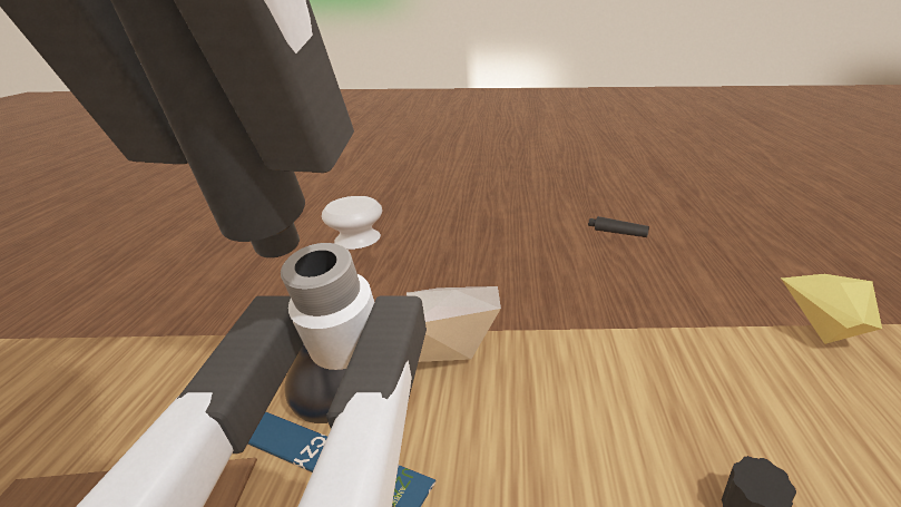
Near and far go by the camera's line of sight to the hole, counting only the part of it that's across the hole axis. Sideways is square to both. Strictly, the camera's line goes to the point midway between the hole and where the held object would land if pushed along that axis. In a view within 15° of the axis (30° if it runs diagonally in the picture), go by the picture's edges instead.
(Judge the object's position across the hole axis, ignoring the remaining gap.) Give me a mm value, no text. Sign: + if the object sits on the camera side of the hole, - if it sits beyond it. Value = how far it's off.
2.0

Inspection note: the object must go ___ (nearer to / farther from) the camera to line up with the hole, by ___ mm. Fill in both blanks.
Farther from, 2.0 mm

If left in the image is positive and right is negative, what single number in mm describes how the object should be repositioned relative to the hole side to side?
-4.4 mm

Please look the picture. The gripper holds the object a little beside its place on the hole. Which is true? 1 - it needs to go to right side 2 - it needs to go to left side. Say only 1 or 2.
1
